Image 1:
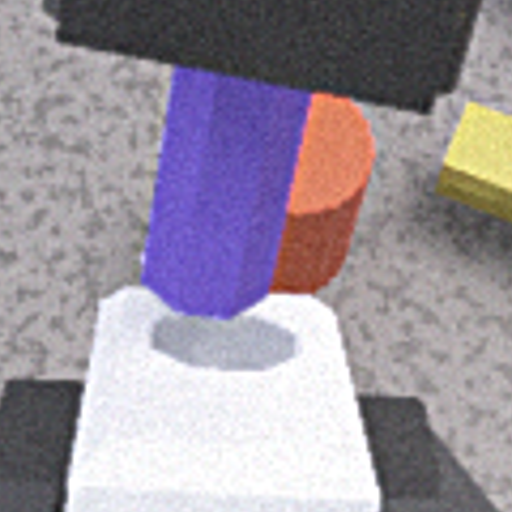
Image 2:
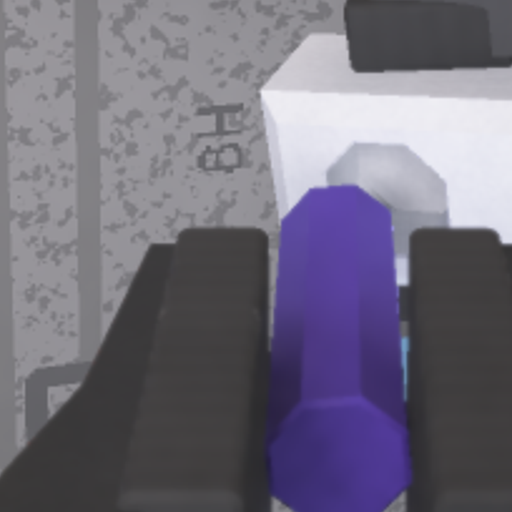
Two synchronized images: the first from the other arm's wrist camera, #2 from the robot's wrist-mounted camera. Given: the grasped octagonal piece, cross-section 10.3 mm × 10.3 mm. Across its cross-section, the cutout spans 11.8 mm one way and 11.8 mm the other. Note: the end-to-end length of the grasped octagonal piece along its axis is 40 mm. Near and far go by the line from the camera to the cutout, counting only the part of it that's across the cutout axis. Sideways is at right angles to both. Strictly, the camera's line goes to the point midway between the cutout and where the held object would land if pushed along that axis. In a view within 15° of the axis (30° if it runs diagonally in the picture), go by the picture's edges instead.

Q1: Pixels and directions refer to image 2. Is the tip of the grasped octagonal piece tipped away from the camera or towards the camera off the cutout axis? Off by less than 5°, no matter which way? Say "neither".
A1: Away
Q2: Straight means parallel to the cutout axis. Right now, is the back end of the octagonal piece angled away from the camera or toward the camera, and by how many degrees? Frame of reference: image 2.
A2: Toward the camera, 16.5 degrees
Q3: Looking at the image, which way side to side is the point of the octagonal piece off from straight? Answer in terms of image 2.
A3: Left
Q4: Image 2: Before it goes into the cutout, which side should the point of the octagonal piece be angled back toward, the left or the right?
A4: It should be angled back toward the right.
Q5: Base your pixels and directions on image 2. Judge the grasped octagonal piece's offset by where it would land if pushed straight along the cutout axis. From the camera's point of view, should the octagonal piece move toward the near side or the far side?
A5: Toward the near side.
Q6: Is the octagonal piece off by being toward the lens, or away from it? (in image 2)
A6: Away from the lens, 4 mm.
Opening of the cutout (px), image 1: (225, 338)
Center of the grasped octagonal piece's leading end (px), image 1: (204, 277)
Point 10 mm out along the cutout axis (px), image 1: (233, 218)
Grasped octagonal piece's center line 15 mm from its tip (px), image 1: (232, 129)
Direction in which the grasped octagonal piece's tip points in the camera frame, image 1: [-0.15, 0.82, 0.55]
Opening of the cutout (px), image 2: (385, 200)
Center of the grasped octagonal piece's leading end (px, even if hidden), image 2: (338, 234)
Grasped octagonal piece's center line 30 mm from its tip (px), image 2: (338, 396)
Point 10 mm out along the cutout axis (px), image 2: (350, 254)
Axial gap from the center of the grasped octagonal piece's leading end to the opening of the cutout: 4 mm
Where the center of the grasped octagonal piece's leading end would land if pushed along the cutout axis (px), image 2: (350, 215)
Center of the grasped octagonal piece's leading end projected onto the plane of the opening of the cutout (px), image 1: (201, 319)
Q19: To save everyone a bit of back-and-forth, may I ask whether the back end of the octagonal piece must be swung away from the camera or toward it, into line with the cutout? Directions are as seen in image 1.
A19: Away
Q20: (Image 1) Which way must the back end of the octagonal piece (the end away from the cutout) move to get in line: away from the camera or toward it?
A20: Away from the camera
